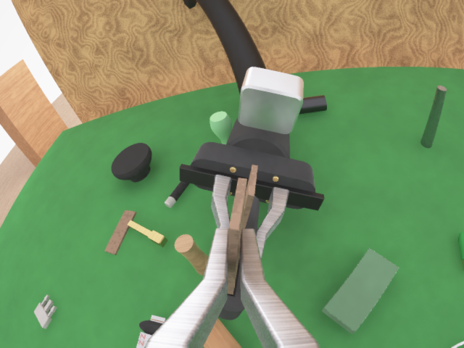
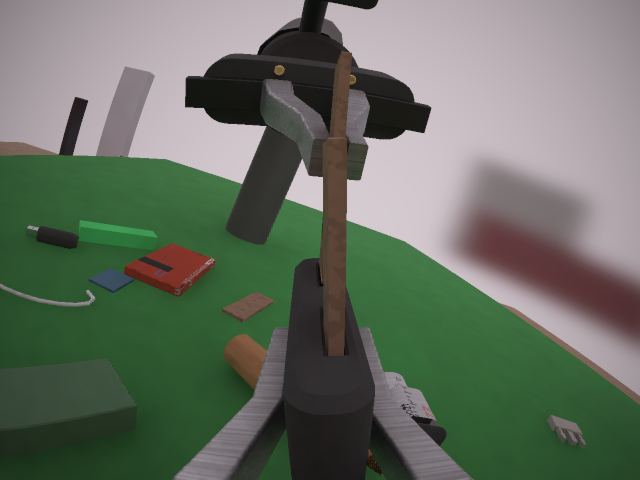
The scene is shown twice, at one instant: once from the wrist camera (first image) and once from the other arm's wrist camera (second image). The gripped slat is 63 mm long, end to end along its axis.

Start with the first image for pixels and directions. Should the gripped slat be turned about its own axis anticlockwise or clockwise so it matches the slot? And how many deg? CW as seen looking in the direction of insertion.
0 degrees
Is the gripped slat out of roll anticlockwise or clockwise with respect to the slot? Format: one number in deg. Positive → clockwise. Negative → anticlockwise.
0
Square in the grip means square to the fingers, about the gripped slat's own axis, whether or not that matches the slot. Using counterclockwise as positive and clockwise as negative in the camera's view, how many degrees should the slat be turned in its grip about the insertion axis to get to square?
+8°
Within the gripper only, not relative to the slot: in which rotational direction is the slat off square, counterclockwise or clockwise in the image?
Clockwise
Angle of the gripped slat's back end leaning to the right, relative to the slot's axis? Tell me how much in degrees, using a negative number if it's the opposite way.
-5
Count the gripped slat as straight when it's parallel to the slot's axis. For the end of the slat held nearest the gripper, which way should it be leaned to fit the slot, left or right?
right
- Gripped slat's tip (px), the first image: (233, 276)
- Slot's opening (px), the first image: (233, 276)
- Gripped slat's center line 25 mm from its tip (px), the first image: (234, 256)
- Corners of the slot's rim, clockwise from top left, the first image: (233, 258), (239, 259), (233, 295), (226, 294)
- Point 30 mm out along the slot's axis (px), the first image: (241, 252)
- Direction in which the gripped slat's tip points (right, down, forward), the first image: [-0.03, 0.69, 0.73]
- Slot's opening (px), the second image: (324, 273)
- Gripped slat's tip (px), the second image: (324, 272)
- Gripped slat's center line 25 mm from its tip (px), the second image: (332, 190)
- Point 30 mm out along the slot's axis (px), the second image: (324, 173)
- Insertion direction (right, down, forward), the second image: [0.01, 0.97, 0.26]
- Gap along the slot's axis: 0 mm
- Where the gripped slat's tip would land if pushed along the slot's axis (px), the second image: (324, 273)
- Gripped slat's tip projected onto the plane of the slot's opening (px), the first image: (233, 276)
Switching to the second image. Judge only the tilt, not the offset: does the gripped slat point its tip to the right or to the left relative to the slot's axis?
Left
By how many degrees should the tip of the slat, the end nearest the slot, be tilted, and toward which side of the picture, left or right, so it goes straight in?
5° to the right
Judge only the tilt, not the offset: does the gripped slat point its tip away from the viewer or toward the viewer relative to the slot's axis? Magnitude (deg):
0 degrees
